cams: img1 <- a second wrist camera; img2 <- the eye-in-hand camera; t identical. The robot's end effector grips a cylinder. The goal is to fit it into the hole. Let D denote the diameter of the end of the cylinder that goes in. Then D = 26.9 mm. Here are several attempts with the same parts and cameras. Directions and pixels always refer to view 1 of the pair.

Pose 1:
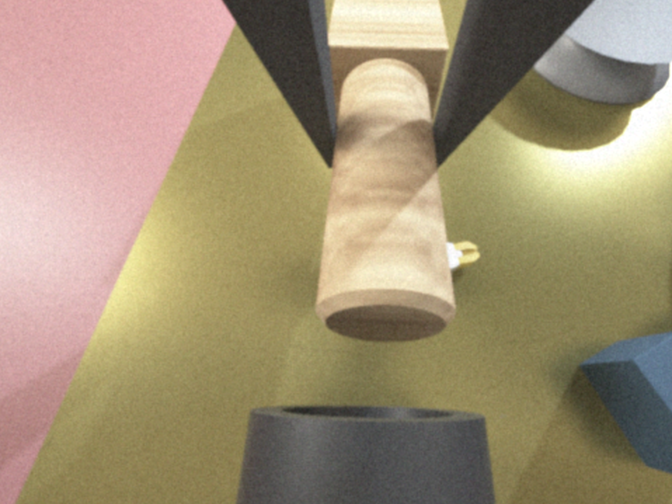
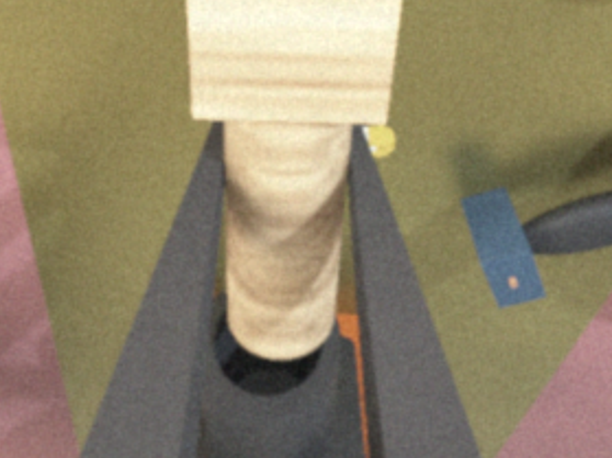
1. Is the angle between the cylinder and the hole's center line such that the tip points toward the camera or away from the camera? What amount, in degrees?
Toward, 8.9°

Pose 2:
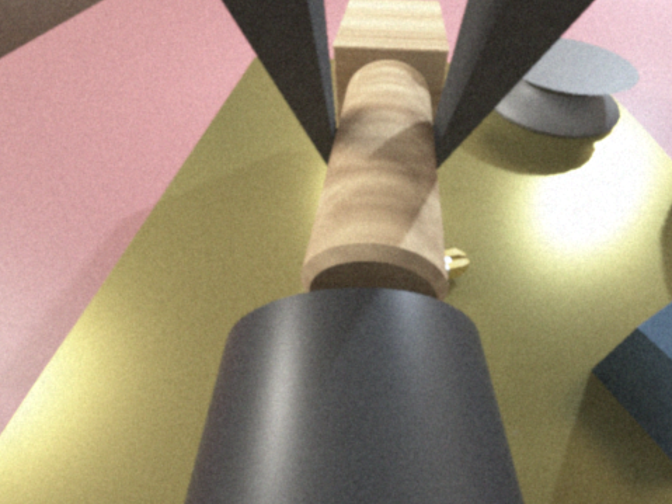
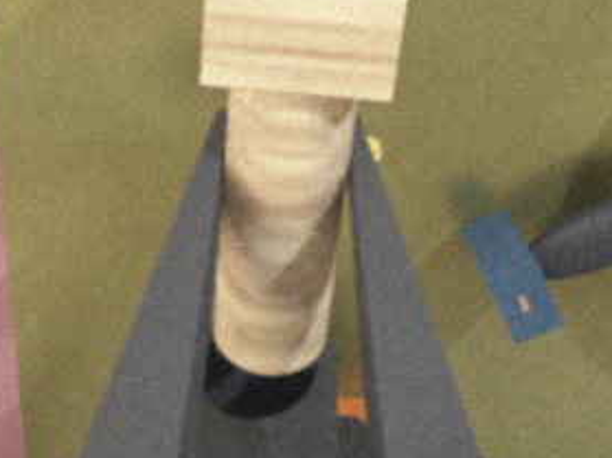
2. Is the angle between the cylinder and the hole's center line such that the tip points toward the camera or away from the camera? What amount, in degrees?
0.0°
